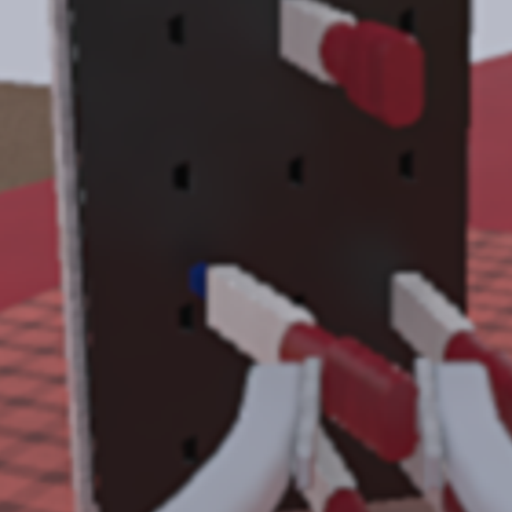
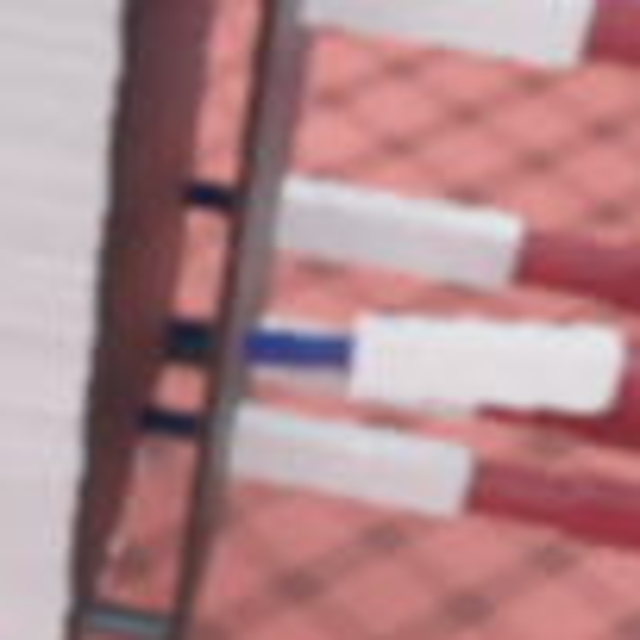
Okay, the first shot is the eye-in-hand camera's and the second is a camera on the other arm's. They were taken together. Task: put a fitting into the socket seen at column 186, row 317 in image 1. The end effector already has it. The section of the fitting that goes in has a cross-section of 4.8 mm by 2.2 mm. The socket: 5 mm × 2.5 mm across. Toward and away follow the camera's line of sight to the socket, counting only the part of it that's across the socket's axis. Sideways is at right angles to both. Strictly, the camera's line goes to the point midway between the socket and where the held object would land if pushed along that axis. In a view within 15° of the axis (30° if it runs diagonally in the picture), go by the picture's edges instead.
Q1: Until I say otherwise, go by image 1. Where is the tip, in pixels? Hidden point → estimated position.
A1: (193, 276)

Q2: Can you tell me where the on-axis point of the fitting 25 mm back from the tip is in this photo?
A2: (253, 317)

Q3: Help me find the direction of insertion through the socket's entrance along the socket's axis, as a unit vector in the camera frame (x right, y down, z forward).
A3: [-0.26, -0.25, 0.93]

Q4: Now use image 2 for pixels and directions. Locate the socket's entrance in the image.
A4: (230, 400)

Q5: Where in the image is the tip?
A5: (241, 349)

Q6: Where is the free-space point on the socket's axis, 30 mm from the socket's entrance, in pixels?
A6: (492, 452)

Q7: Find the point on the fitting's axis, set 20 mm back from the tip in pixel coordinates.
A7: (419, 359)

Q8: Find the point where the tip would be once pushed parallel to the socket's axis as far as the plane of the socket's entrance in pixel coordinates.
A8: (239, 349)

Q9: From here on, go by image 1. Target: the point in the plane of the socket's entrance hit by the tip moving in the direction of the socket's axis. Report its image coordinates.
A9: (193, 275)

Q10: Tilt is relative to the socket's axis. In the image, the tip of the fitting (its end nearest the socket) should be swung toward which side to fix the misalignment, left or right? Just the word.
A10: right

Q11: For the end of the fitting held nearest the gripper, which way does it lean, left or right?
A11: right

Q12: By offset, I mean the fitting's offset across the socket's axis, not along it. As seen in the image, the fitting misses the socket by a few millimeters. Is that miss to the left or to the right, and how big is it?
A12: To the right, 4.1 mm

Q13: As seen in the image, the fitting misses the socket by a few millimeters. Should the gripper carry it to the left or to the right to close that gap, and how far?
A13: To the left, 4.1 mm

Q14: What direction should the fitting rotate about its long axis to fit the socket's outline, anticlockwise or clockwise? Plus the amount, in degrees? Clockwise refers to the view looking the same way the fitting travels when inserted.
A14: Can't tell exactly from this view: probably between 2° clockwise and 29° anticlockwise. I'd look again from closer, or from another side.

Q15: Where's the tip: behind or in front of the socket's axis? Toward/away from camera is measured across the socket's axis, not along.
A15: In front
